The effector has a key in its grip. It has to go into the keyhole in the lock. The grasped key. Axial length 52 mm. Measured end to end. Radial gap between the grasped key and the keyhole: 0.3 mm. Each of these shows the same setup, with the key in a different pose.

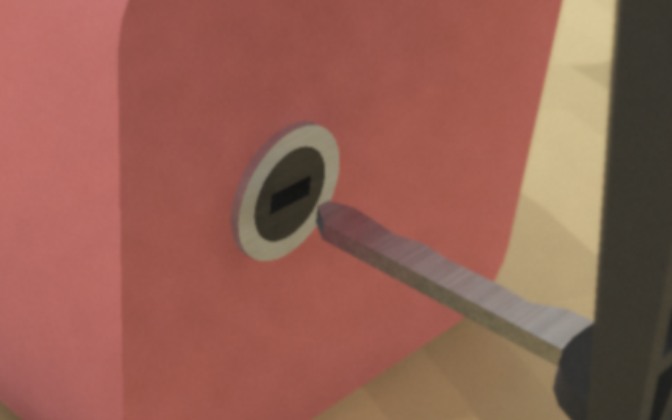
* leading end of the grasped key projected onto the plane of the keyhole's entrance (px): [290, 194]

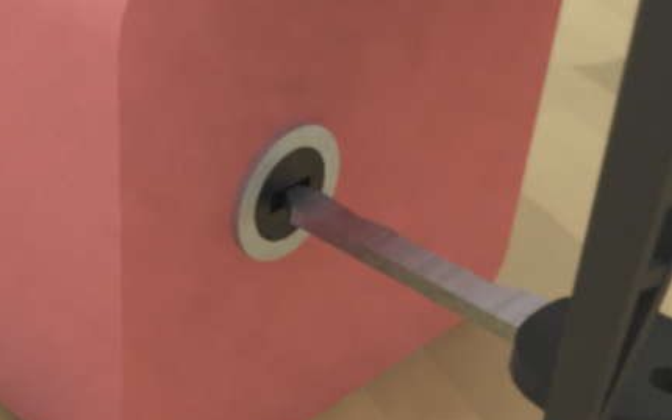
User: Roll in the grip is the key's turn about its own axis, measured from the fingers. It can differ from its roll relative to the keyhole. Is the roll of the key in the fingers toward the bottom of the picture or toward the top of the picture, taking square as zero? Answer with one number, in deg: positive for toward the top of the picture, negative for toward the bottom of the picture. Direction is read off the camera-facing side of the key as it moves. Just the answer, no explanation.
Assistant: -15
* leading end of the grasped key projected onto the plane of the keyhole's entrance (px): [289, 194]

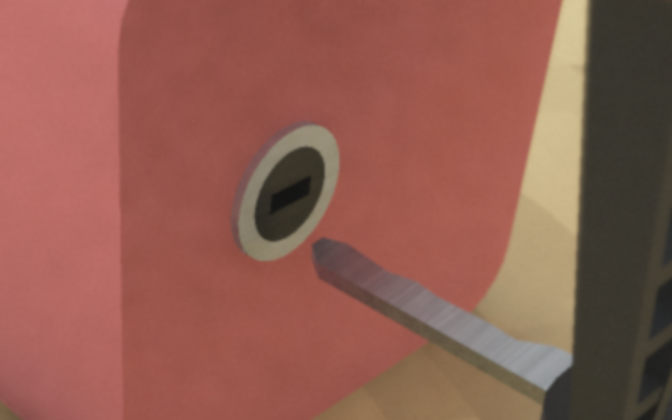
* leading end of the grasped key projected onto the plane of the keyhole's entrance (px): [290, 233]

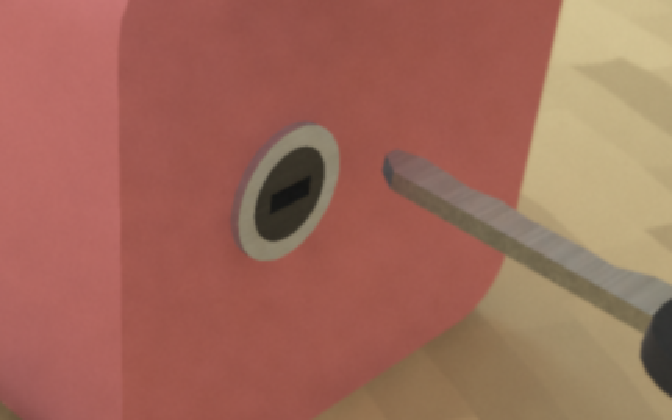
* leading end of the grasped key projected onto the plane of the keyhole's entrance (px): [312, 124]

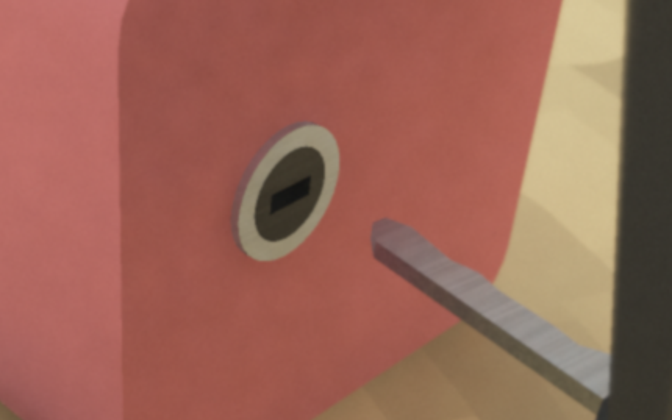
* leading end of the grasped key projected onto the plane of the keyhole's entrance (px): [291, 183]

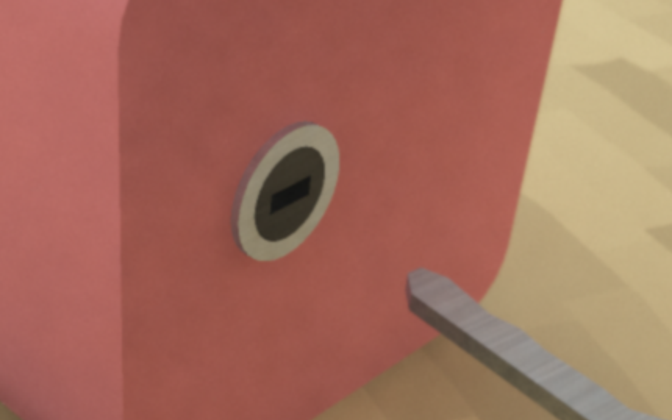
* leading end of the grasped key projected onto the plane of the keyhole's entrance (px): [273, 203]

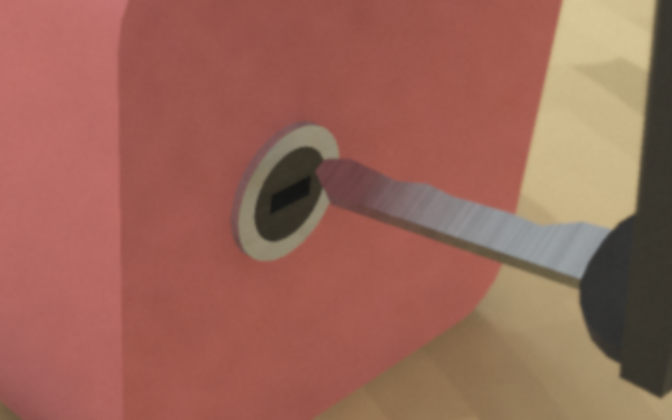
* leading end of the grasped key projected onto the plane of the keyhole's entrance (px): [296, 158]

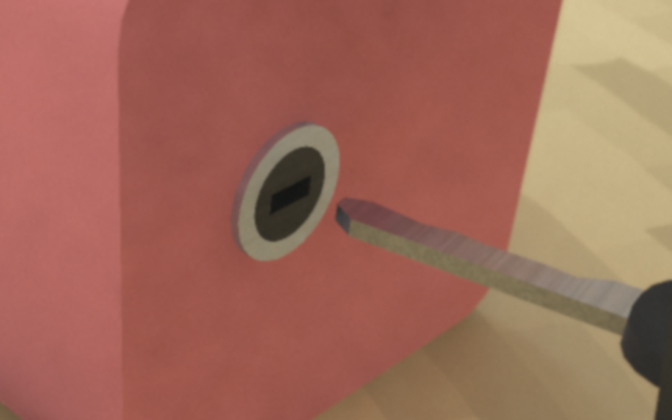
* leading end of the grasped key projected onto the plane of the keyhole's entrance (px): [293, 184]
